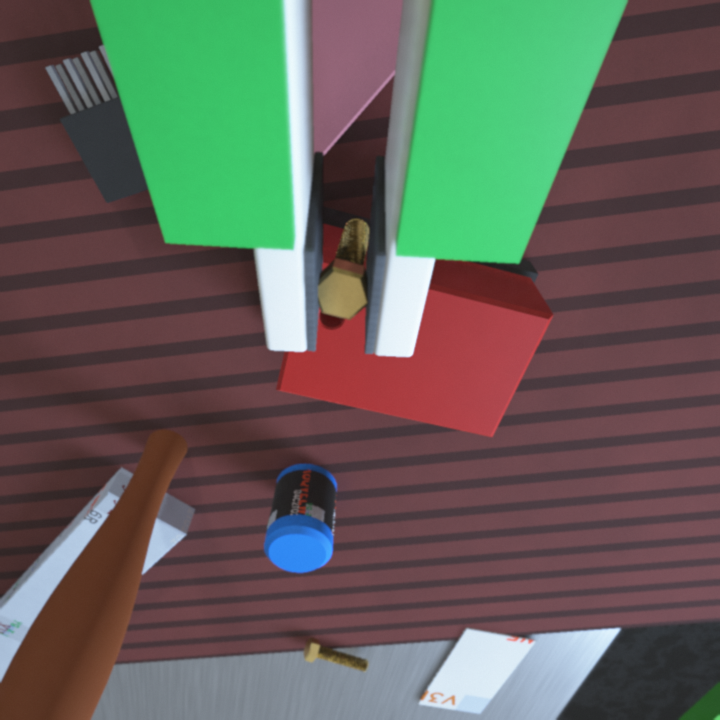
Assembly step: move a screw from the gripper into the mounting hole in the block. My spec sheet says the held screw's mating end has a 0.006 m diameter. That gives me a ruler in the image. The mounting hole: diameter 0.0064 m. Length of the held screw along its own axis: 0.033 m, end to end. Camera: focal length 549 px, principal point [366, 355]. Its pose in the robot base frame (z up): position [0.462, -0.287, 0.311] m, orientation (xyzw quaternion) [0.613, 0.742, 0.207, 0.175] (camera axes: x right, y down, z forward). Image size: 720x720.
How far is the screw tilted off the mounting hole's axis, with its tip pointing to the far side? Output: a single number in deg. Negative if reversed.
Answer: -1
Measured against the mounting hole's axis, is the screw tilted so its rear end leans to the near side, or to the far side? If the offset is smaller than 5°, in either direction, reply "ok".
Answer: ok
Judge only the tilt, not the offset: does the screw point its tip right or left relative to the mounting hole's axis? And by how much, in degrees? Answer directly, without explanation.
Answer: right, 3°
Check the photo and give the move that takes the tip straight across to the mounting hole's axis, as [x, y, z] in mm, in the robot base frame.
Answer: [26.5, -2.1, 0.0]
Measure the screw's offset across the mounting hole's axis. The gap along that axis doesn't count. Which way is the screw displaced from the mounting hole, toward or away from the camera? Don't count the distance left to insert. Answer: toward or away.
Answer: toward
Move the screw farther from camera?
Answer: Yes
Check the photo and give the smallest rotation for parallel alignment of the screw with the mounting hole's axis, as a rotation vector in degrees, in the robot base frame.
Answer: [-3, -2, 0]
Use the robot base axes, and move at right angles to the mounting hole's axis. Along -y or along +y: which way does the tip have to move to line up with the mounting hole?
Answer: -y
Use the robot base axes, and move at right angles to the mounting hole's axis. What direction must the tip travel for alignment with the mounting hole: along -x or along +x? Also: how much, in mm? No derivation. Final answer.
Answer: +x, 26 mm
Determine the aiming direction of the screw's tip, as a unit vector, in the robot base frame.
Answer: [-0.03, 0.06, -1.00]
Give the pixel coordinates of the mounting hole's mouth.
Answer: [331, 317]
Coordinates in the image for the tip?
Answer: [356, 230]
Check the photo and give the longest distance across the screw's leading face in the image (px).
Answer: 25 px
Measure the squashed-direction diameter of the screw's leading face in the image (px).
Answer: 24 px
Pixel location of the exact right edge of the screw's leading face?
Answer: [369, 232]
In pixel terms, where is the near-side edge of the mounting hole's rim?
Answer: [332, 306]
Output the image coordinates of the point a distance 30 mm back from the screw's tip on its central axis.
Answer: [343, 287]
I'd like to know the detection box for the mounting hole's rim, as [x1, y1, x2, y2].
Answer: [319, 306, 343, 328]
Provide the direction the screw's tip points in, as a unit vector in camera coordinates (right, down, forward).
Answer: [0.07, -0.53, 0.84]
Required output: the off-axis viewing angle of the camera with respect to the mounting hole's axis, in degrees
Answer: 28°
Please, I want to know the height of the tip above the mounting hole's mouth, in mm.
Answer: 6 mm
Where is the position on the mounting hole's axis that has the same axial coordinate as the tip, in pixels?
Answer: [329, 329]
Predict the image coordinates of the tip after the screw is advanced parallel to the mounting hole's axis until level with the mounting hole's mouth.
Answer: [357, 222]
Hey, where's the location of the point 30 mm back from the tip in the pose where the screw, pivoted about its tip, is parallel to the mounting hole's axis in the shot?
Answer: [353, 284]
